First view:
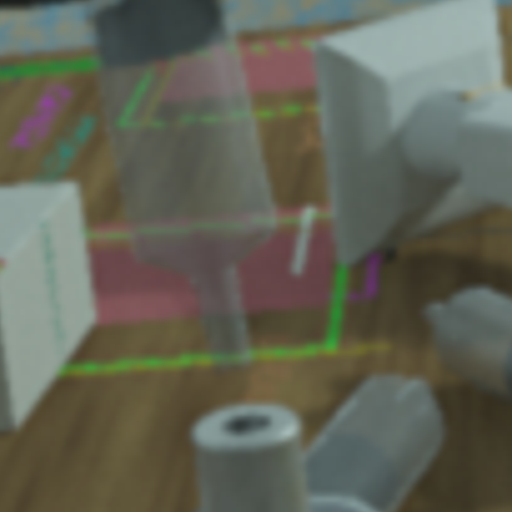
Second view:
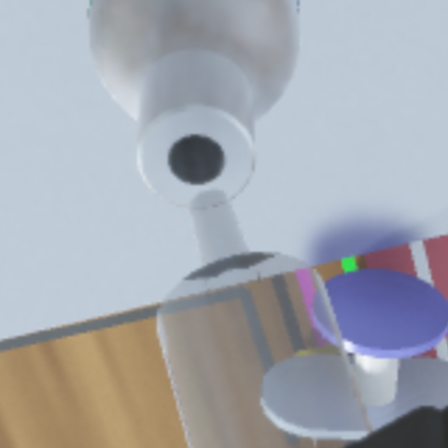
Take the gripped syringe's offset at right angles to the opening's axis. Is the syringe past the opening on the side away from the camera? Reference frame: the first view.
Yes
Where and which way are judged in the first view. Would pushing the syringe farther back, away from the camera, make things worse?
Yes
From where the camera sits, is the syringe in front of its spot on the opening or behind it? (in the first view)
behind
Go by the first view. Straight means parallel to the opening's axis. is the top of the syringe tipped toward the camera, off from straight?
no
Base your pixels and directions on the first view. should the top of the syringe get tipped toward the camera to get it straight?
yes
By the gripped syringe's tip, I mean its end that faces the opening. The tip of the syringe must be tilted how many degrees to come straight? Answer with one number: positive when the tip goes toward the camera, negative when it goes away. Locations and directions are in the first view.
-18°
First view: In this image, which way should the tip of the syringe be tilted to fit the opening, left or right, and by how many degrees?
Left, 5 degrees
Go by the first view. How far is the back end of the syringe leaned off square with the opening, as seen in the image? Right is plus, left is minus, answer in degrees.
-5°
